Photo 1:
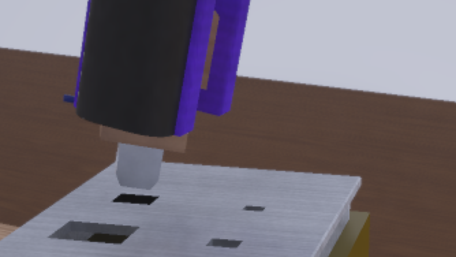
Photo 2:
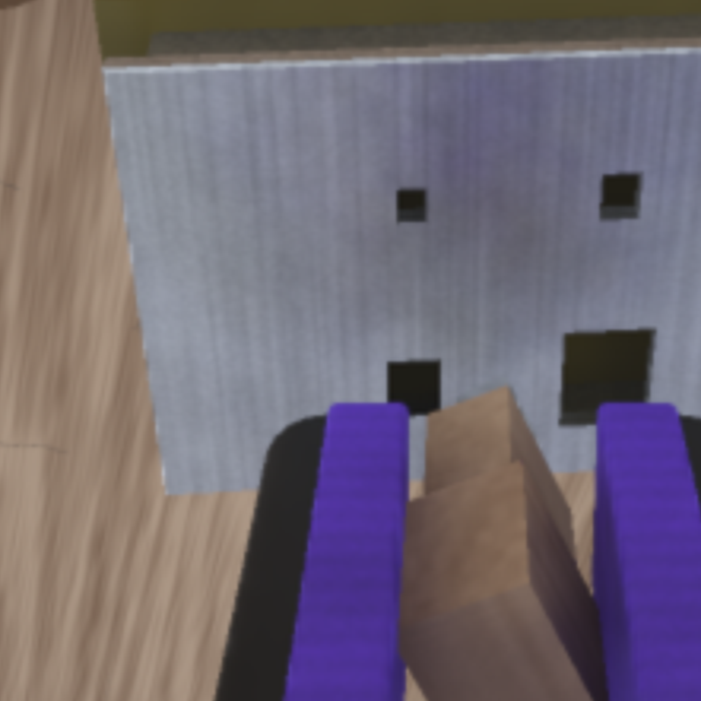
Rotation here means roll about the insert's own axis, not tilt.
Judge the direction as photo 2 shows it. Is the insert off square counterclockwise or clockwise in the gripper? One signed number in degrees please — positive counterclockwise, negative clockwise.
24
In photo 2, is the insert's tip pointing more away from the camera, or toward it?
Away
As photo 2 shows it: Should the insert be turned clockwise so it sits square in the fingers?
Yes
